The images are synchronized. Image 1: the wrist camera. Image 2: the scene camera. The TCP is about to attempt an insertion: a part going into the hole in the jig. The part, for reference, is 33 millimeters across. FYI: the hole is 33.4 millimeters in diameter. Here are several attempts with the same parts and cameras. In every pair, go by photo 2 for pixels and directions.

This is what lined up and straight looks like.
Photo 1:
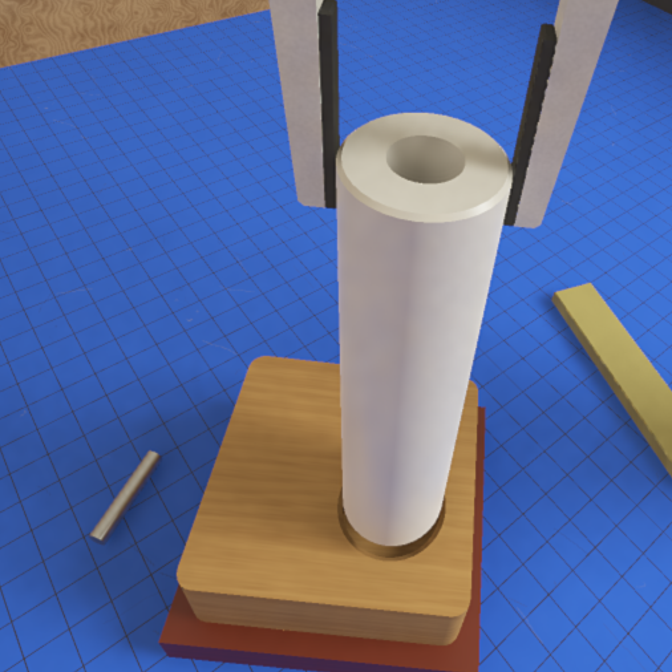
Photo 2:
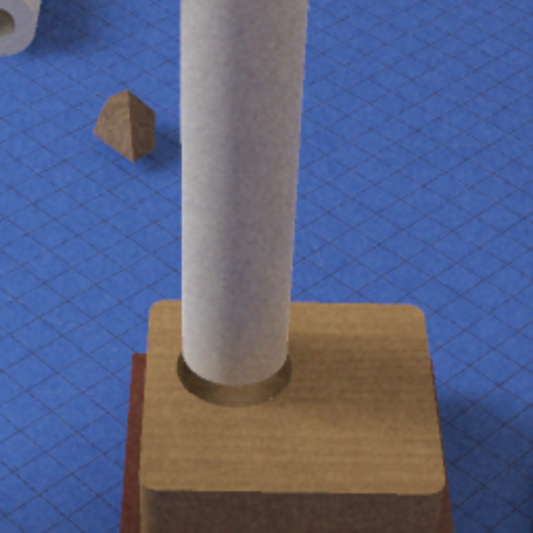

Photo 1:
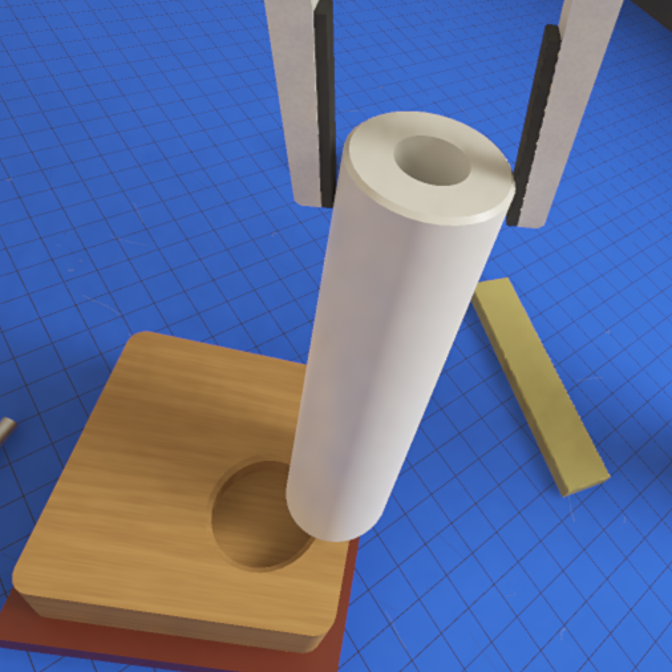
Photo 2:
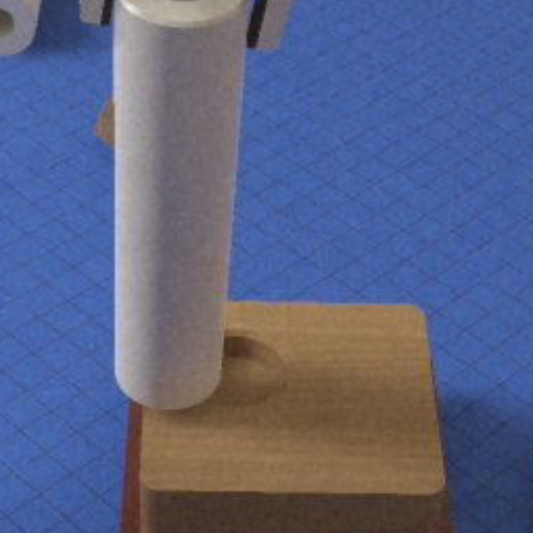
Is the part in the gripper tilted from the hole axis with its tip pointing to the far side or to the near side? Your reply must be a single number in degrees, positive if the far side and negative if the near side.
5
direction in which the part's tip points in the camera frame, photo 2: [-0.06, 0.63, 0.78]

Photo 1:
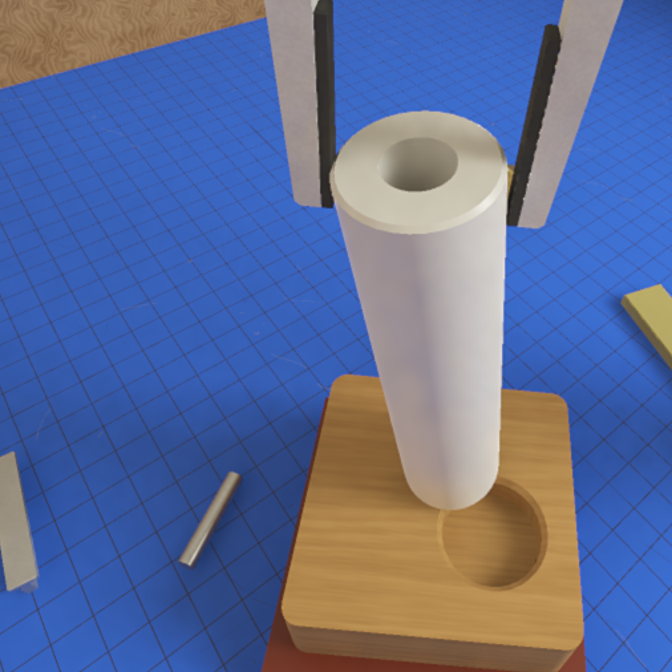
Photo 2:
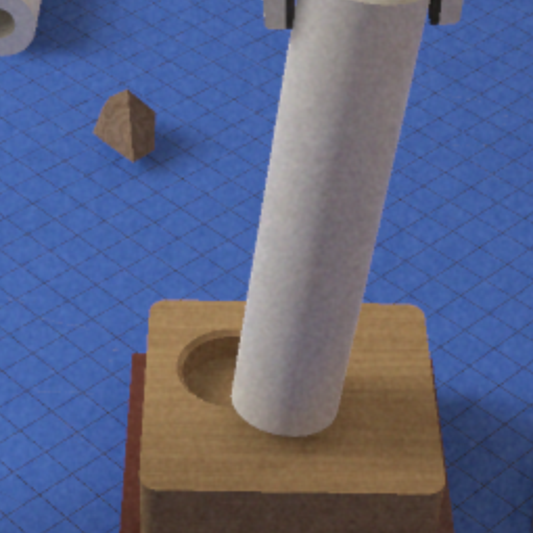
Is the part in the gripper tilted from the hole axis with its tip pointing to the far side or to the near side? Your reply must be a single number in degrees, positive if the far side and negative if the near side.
-5
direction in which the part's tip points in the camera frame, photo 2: [-0.13, 0.74, 0.66]
